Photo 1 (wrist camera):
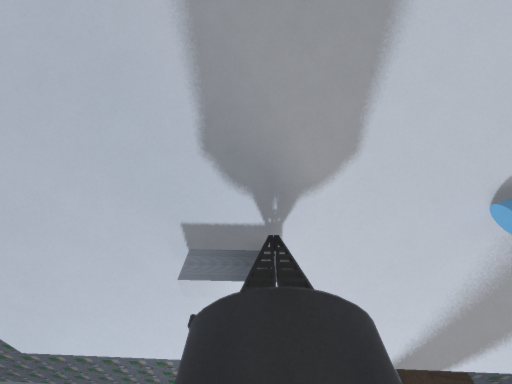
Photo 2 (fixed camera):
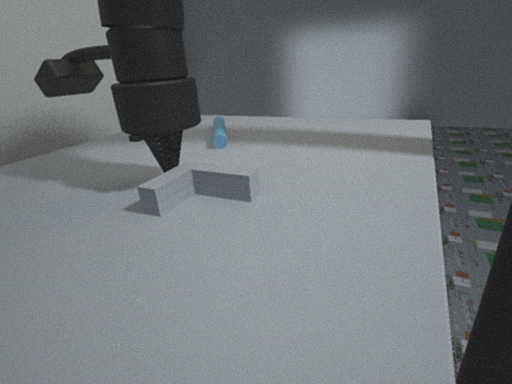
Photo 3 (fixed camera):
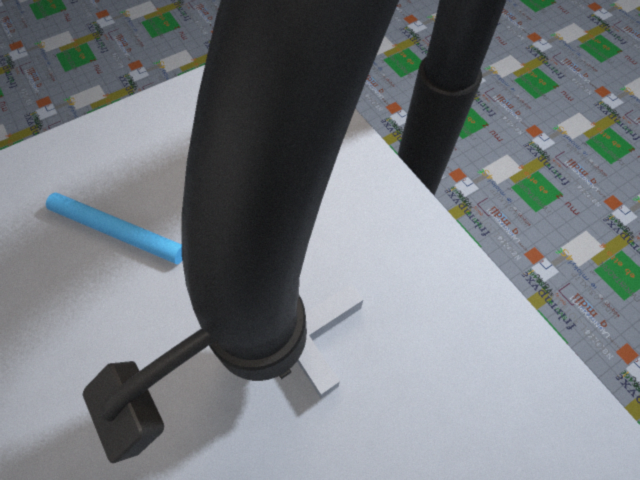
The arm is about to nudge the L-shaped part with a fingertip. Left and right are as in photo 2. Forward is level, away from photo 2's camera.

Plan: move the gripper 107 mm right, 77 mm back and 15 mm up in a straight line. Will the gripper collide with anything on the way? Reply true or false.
true
